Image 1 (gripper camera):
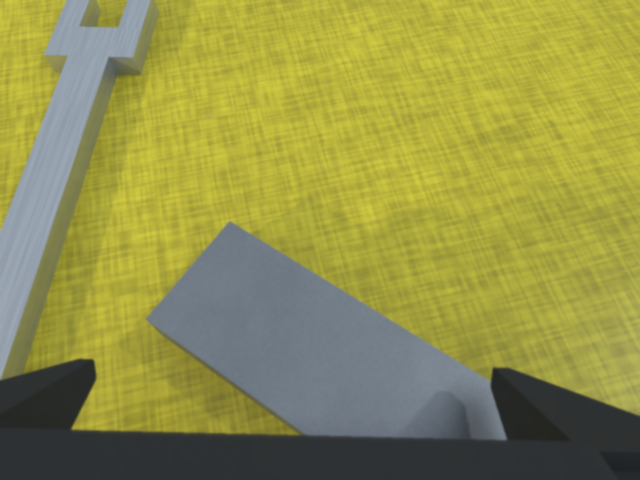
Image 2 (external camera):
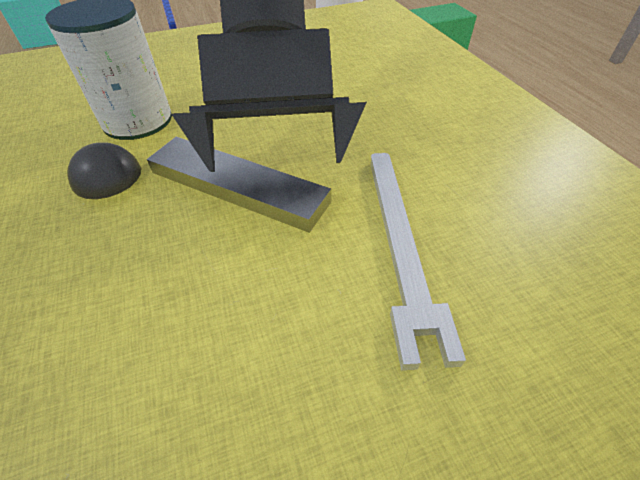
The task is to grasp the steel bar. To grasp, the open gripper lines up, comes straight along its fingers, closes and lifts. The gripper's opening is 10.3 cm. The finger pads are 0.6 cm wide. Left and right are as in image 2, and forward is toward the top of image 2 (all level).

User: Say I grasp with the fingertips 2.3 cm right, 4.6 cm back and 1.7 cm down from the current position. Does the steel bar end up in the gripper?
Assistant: No.
